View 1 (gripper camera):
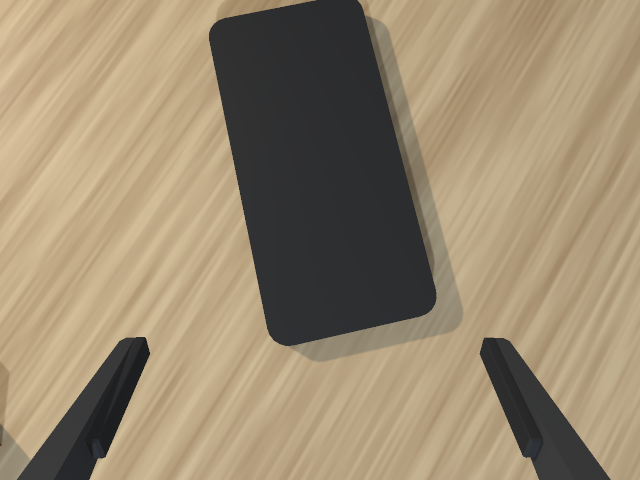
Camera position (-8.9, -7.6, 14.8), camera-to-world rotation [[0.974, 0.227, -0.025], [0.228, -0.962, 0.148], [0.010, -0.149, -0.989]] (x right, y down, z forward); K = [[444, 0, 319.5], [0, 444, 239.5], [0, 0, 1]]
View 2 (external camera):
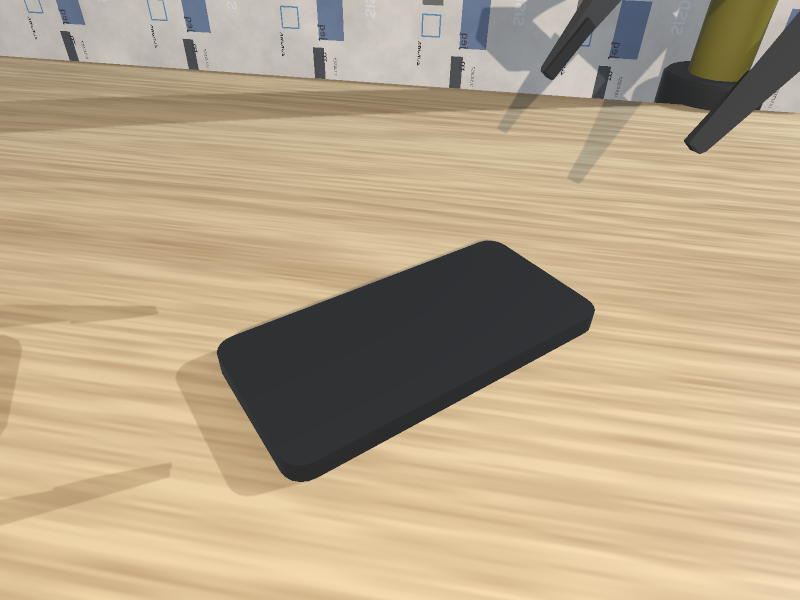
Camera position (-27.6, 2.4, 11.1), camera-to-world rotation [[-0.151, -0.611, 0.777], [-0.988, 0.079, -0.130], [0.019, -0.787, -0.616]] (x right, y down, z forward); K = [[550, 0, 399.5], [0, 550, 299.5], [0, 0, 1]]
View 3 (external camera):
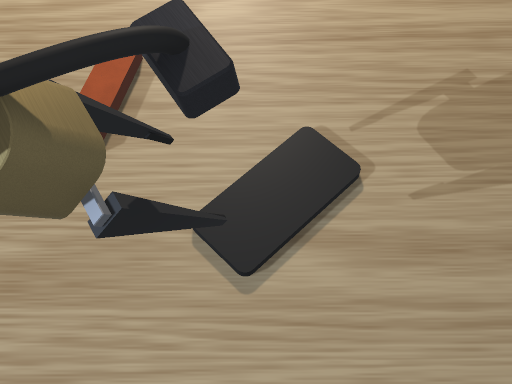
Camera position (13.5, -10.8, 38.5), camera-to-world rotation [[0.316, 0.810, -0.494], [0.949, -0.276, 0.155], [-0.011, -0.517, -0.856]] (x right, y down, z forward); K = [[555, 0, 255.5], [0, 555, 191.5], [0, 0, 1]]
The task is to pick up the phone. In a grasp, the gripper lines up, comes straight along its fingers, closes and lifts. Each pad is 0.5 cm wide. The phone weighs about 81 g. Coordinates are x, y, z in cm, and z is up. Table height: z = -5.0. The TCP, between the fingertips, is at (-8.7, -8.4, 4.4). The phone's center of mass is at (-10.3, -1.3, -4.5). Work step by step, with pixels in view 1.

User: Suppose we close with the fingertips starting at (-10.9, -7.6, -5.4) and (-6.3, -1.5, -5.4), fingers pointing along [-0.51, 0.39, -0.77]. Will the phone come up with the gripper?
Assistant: Open fingertips: (273, 297) and (399, 192)
Their height above the table: -0.4 cm
Way in: a finger hits the phone at (286, 324).
Answer: No.
